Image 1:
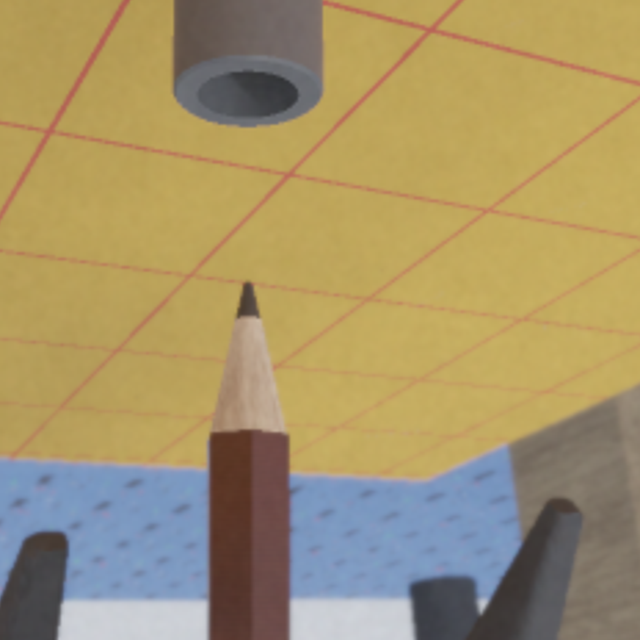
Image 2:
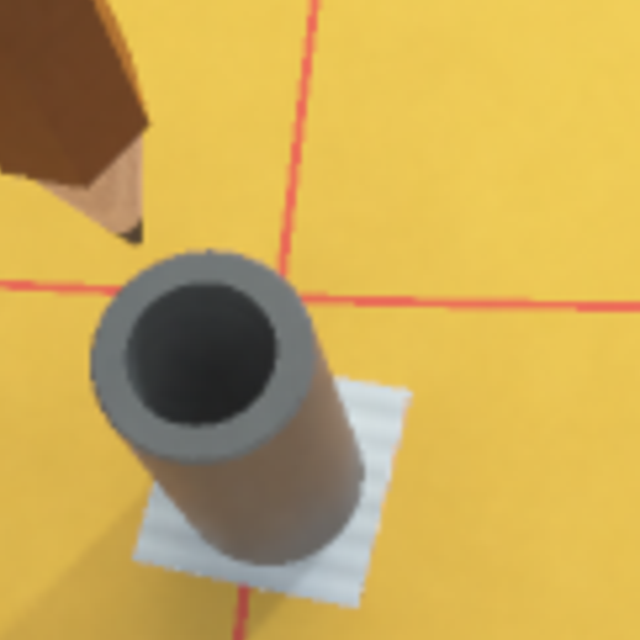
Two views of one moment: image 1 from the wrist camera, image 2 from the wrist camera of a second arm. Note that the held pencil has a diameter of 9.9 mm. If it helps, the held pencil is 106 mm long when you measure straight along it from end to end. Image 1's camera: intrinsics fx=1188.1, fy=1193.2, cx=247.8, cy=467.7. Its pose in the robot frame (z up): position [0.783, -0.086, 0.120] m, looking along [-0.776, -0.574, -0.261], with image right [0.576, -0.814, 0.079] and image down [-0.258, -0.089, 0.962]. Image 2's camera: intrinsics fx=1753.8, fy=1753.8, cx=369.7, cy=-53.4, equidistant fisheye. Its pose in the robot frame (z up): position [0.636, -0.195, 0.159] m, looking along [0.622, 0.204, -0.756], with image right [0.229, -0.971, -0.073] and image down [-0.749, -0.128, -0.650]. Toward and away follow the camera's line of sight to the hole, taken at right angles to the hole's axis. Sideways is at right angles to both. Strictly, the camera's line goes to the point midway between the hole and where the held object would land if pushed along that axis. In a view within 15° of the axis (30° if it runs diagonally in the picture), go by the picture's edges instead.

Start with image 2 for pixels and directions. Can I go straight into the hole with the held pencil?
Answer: Yes. It's lined up and straight, so slide it straight in.

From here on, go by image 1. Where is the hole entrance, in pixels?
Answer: [248, 95]

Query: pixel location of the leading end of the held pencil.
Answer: [248, 282]

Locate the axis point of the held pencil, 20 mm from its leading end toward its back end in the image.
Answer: [248, 461]

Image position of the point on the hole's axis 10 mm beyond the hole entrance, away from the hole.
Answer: [248, 179]

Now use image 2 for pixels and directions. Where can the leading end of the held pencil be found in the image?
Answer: [135, 238]

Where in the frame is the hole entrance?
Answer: [200, 353]

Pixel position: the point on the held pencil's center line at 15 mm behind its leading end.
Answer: [76, 131]

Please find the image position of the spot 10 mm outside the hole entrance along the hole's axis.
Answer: [173, 304]

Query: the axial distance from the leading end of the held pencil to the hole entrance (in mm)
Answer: 22

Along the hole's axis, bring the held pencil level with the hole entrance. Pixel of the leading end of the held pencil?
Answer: [201, 355]

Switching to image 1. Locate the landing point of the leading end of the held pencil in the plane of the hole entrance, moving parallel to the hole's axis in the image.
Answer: [248, 96]
